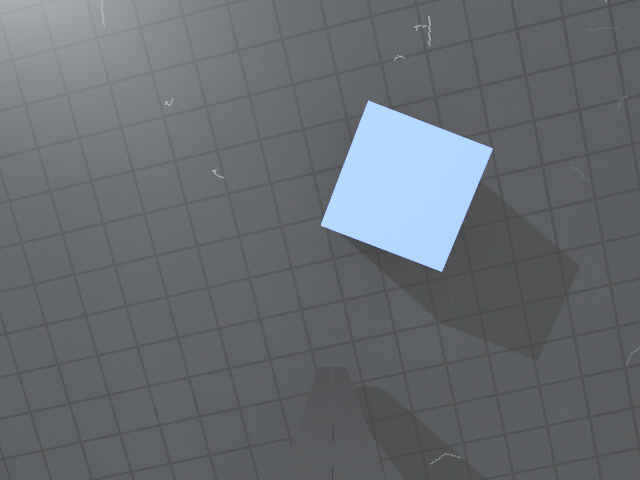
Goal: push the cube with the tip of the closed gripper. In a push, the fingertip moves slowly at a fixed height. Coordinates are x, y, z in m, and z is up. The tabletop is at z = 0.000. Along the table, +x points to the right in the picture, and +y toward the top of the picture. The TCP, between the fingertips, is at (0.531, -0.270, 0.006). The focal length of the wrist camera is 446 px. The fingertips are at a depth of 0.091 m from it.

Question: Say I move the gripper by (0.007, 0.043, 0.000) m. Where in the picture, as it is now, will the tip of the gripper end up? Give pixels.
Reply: (366, 166)

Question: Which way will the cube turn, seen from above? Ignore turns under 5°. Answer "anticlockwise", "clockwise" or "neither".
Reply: clockwise
